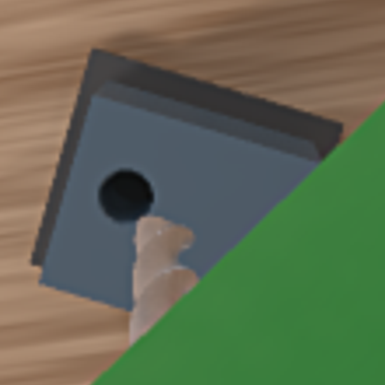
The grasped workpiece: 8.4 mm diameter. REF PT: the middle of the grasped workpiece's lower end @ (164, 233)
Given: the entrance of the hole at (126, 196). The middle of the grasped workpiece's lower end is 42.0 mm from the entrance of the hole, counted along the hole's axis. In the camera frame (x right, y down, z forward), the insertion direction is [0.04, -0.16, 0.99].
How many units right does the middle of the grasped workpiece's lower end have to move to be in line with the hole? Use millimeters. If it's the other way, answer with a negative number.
-8.4
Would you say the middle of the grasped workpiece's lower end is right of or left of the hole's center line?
Right
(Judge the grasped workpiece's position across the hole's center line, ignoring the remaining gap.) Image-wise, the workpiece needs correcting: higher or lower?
Lower
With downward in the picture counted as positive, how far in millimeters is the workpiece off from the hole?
-1.5 mm
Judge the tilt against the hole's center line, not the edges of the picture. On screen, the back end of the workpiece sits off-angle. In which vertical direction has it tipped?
Down
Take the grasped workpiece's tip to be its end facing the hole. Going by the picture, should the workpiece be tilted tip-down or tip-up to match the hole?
tip-down
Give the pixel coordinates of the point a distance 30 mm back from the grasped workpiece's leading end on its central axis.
(165, 294)
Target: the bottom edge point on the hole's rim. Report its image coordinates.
(126, 223)
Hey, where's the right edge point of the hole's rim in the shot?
(153, 197)
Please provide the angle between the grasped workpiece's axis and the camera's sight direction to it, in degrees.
15°
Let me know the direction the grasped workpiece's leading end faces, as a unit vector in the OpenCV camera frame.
[0.00, -0.22, 0.97]
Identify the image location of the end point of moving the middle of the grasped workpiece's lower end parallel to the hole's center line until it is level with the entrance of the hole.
(174, 188)
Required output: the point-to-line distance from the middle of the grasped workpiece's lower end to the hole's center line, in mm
8.5 mm
